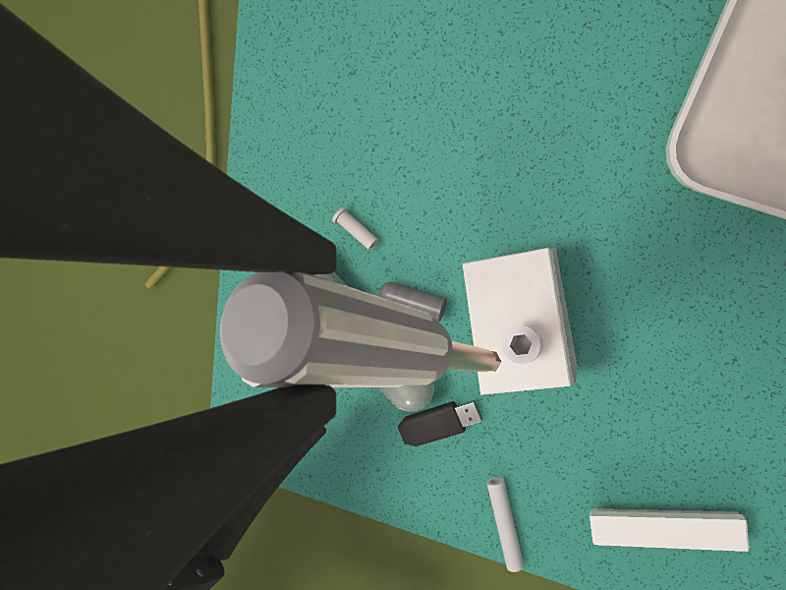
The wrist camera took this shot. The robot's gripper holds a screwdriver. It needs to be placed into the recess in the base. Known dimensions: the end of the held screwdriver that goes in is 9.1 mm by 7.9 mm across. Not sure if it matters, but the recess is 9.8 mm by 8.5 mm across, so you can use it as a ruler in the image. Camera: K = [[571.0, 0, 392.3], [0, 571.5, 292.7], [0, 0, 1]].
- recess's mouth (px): (520, 344)
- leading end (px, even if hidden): (491, 361)
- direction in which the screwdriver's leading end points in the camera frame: [0.41, 0.15, 0.90]
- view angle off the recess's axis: 9 degrees
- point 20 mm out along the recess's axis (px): (512, 345)
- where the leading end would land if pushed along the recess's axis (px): (501, 359)
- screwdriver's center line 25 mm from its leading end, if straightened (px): (476, 364)

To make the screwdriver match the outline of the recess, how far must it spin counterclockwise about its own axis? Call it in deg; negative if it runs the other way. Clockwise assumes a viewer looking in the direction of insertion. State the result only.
+9

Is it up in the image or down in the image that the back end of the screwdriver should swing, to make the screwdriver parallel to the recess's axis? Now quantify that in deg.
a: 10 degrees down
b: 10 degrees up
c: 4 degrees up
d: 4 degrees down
d

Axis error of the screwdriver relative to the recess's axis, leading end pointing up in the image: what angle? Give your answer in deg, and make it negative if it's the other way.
-4

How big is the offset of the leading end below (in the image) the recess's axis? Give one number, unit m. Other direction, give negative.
+0.0066

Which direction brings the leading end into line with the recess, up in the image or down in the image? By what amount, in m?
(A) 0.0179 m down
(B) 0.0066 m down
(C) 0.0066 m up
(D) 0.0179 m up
C

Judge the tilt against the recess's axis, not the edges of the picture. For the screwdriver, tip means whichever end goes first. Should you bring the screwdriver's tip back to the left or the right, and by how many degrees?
The left, 3°

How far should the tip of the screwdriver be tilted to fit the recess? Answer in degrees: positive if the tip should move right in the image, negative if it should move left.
-3°
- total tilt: 5 degrees
